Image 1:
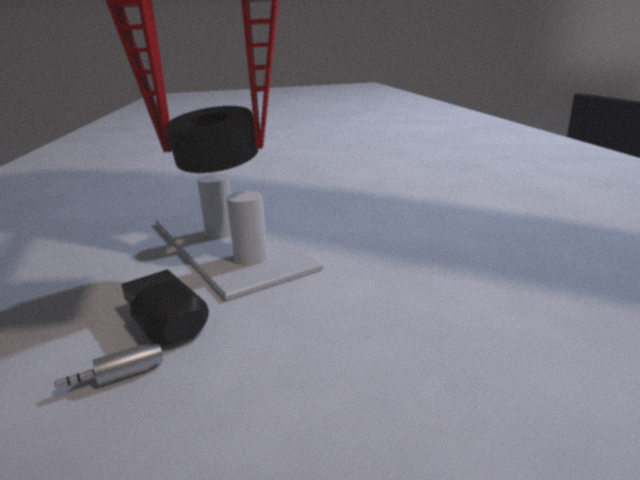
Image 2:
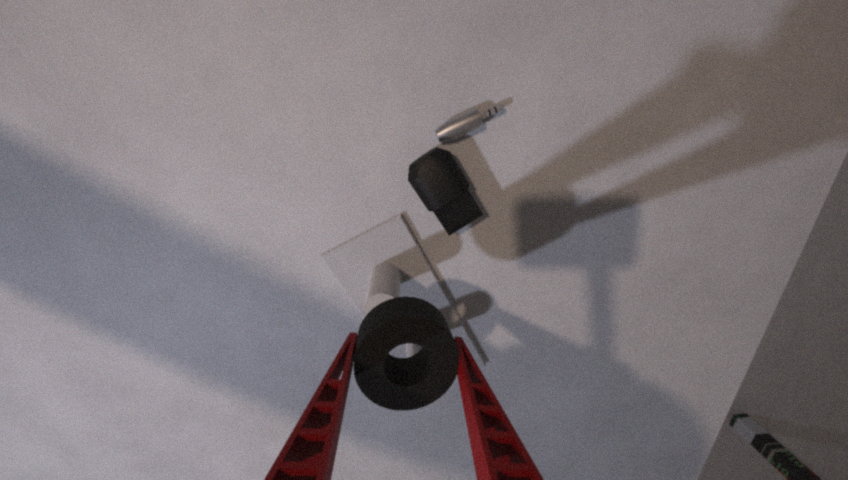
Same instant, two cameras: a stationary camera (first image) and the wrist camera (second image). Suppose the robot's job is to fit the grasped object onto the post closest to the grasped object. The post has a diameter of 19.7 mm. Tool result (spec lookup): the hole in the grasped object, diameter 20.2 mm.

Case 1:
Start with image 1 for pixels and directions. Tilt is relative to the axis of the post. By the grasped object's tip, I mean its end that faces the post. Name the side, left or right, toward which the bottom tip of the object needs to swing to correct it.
left
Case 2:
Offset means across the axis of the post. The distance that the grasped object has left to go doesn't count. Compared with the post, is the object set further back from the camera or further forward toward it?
Further back
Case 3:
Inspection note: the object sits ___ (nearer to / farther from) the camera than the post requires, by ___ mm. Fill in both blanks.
Farther from, 3.5 mm
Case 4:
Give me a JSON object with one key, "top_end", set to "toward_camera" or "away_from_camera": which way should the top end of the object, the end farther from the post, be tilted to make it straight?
{"top_end": "away_from_camera"}
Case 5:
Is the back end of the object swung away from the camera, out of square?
No
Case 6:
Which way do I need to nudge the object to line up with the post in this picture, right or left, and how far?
Right, 11.6 mm
